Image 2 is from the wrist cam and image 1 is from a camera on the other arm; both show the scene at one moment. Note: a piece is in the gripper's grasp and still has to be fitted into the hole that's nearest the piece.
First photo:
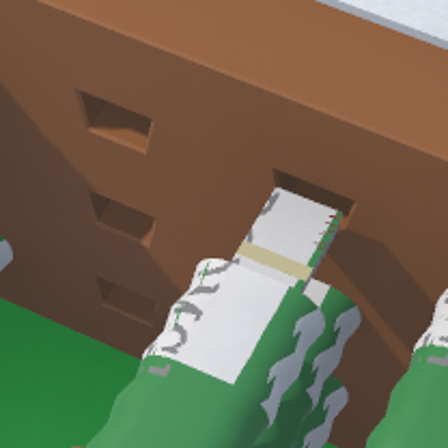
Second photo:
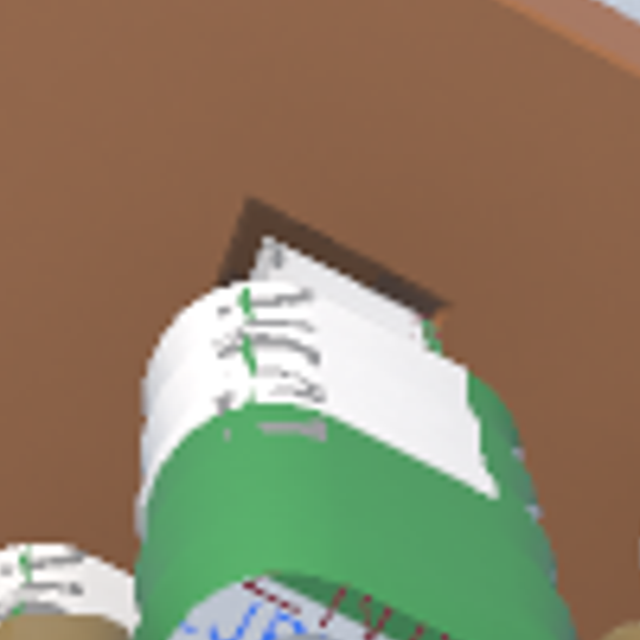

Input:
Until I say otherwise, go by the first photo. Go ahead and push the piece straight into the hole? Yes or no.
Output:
Yes. It's lined up and straight, so push it straight in.
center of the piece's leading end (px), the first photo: (309, 213)
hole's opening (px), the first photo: (312, 203)
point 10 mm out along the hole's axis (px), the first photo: (281, 256)
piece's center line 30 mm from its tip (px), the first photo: (210, 382)
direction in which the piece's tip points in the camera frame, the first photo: [0.45, -0.74, 0.50]
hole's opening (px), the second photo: (312, 317)
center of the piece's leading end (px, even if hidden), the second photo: (320, 329)
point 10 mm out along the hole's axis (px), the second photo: (319, 379)
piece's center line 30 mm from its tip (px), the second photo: (347, 546)
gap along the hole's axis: 1.9 mm
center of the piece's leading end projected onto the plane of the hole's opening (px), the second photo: (319, 318)
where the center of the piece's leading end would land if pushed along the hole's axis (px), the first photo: (315, 203)
